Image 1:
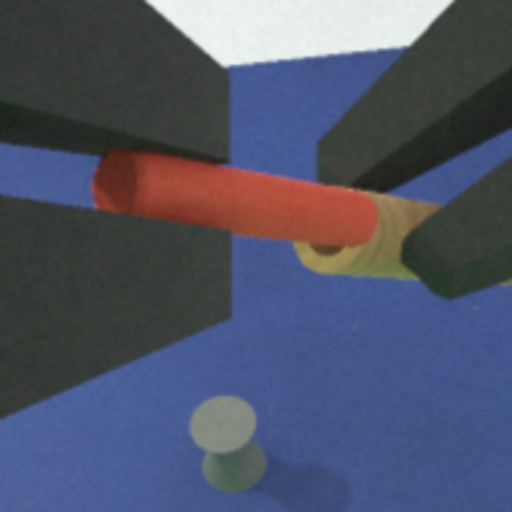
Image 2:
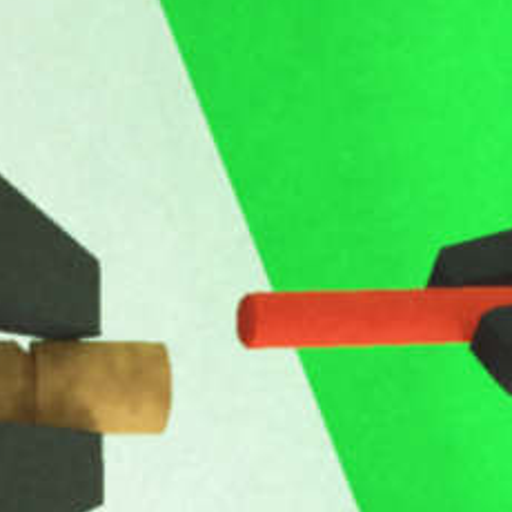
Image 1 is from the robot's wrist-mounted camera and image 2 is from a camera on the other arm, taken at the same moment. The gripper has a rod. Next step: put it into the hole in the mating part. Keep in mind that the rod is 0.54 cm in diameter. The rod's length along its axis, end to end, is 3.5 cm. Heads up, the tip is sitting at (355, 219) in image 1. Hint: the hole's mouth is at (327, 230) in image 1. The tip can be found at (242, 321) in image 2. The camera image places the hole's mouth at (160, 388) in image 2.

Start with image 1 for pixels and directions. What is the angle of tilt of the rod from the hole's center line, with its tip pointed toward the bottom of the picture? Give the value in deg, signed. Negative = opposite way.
0

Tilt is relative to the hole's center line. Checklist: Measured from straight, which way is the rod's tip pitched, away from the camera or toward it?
The tip is pitched 3° away from the camera.

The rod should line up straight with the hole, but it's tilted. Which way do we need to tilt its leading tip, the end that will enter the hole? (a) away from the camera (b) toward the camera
b

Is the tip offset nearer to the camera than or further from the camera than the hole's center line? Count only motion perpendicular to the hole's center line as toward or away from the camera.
nearer

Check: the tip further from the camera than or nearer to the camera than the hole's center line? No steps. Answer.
nearer
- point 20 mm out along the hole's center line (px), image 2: (345, 388)
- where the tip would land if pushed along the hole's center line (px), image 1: (392, 224)
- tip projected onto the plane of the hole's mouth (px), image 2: (173, 320)
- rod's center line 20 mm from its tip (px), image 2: (435, 316)

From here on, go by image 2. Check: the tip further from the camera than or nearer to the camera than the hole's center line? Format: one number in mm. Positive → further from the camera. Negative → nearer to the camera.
-4.3

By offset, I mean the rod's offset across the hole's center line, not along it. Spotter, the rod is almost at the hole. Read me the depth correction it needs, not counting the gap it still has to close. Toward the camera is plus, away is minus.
-4.3 mm
